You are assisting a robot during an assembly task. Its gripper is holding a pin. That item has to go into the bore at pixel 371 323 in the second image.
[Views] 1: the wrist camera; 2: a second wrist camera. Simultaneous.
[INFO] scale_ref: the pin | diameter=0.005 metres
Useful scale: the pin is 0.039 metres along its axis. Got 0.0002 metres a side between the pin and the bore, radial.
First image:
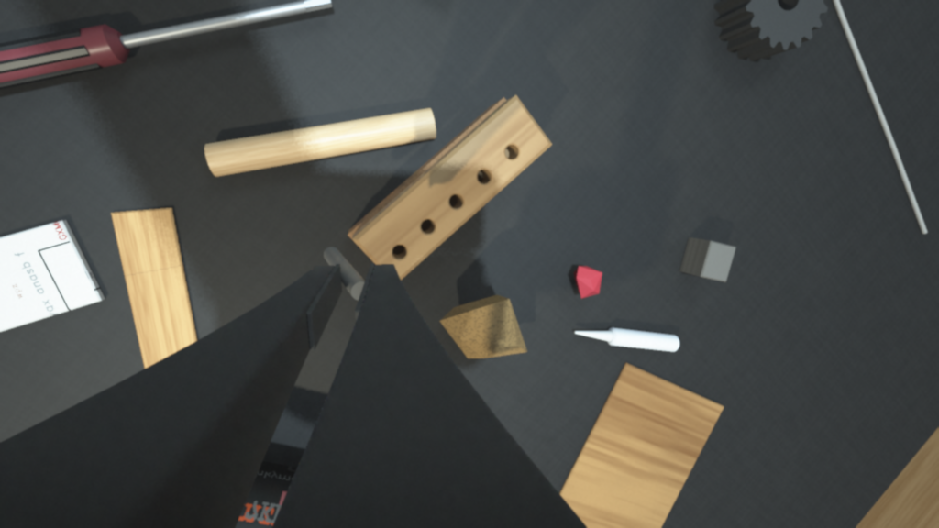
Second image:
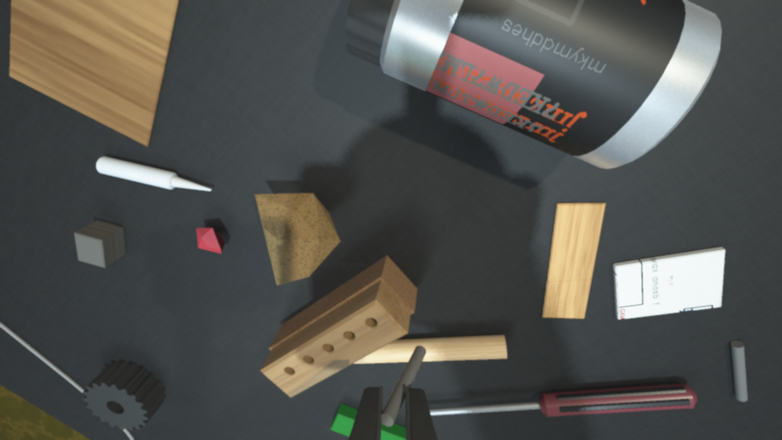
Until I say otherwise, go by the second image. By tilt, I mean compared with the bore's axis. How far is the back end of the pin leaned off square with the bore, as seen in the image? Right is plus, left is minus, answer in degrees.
-15°

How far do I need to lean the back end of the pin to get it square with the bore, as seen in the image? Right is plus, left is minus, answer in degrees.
15°

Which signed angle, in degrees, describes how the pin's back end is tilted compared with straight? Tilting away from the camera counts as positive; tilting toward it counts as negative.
-5°

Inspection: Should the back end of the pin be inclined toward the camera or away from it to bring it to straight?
The back end should be inclined 5° away from the camera.

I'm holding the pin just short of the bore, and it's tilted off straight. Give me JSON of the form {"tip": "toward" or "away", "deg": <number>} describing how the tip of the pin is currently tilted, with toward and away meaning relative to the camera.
{"tip": "away", "deg": 5}

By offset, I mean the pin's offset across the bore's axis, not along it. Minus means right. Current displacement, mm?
-23.5 mm
